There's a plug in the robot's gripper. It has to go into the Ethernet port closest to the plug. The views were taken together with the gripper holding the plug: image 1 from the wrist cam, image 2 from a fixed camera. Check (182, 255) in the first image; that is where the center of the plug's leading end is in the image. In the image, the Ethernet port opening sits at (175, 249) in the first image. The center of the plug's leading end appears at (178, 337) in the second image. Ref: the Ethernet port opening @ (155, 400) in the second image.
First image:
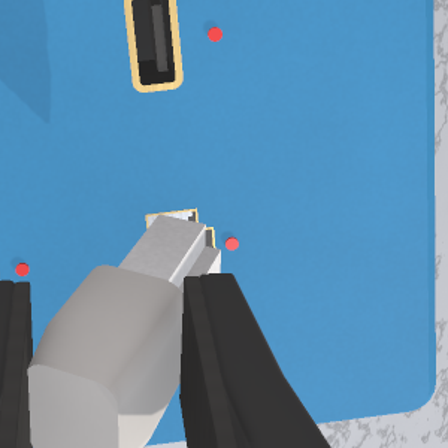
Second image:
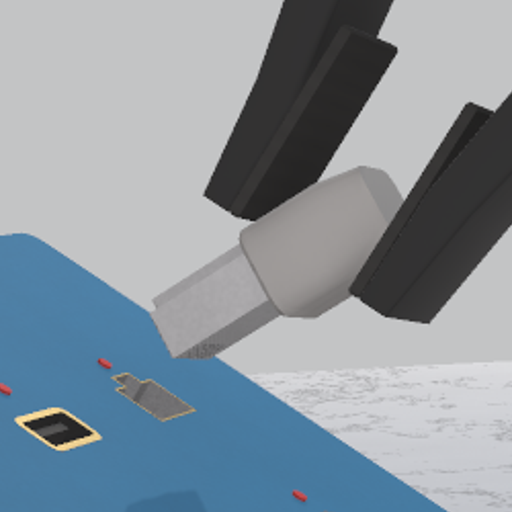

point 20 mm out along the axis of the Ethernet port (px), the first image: (191, 330)
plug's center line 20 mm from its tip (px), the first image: (121, 347)
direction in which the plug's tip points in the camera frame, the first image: [0.40, -0.30, 0.87]
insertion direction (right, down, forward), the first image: [-0.06, -0.26, 0.96]
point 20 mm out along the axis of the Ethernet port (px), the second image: (232, 269)
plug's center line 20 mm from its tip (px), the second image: (308, 256)
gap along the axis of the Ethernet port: 1.0 cm
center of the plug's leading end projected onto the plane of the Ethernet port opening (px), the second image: (140, 402)
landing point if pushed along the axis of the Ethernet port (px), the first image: (174, 221)

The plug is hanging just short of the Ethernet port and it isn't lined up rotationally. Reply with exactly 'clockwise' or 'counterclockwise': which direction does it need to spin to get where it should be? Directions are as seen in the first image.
counterclockwise

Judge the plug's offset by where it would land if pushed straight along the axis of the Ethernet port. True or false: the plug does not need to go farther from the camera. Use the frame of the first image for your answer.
False

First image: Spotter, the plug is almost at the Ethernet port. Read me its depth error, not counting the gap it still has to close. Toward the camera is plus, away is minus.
+5 mm

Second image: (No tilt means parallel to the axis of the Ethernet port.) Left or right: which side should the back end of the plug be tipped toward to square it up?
Left

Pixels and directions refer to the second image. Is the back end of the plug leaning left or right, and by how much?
Right, 26°
